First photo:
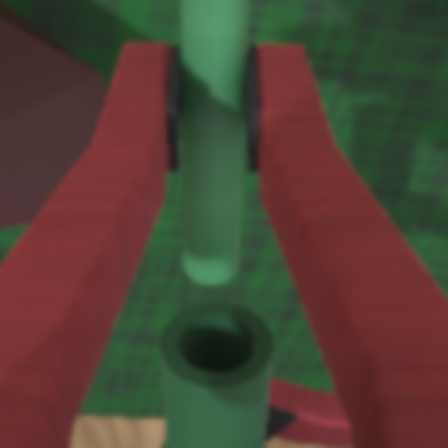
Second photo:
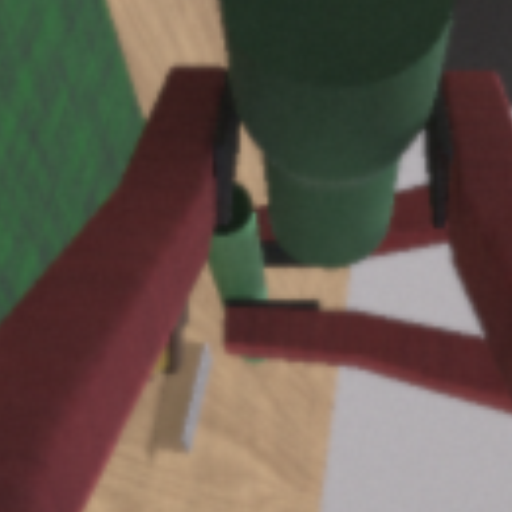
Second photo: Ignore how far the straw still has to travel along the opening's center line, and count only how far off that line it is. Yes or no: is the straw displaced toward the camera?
No
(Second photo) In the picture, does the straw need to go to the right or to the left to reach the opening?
It needs to go to the right.
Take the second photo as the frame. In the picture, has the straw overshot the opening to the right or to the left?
It has overshot to the left.
